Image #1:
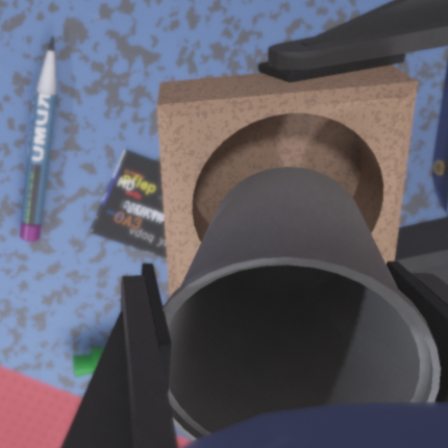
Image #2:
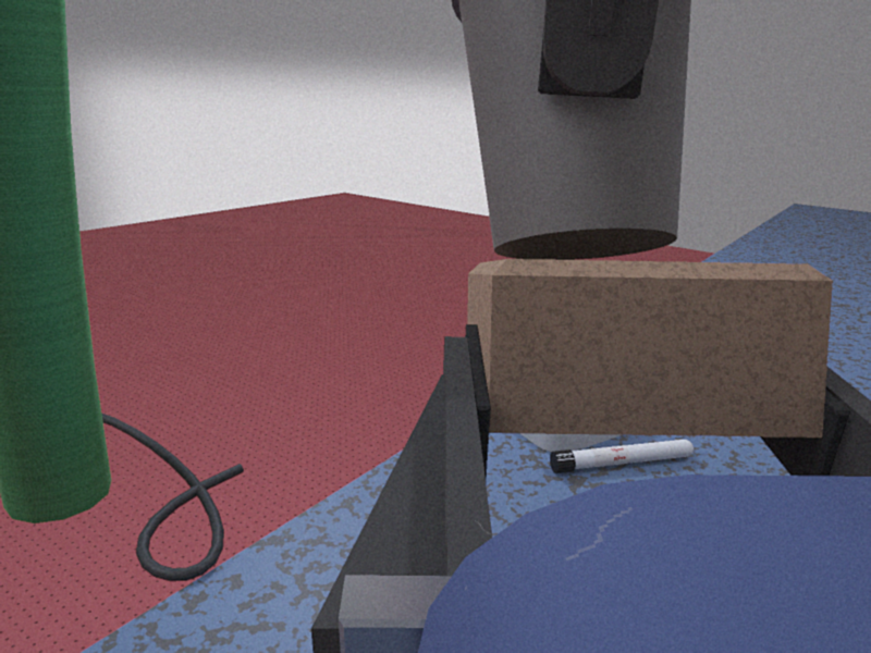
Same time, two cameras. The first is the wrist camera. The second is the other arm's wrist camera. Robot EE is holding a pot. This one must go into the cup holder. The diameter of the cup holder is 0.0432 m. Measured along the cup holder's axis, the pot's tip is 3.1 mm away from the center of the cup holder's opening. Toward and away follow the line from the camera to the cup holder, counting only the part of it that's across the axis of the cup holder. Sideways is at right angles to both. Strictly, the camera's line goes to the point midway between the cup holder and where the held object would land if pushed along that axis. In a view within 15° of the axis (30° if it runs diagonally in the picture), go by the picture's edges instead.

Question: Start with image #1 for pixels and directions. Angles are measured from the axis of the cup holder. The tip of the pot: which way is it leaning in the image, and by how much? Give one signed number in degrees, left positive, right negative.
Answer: -8°
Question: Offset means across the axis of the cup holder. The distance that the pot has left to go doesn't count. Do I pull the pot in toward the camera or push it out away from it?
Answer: Pull it in toward the camera, 6 mm.
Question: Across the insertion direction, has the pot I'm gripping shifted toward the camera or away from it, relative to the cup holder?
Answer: It has shifted away from the camera.
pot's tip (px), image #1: [284, 234]
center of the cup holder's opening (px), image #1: [285, 205]
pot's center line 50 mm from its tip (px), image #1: [282, 371]
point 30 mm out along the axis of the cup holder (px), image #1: [307, 264]
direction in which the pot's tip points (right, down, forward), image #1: [0.27, -0.53, 0.81]
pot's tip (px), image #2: [582, 246]
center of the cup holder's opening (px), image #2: [614, 263]
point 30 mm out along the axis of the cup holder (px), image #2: [620, 101]
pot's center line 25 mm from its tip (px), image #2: [577, 117]
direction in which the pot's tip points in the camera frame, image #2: [0.03, 1.00, -0.05]
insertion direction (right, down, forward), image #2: [-0.02, 1.00, 0.08]
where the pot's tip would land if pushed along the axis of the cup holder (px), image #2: [582, 262]
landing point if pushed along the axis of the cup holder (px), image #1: [282, 228]
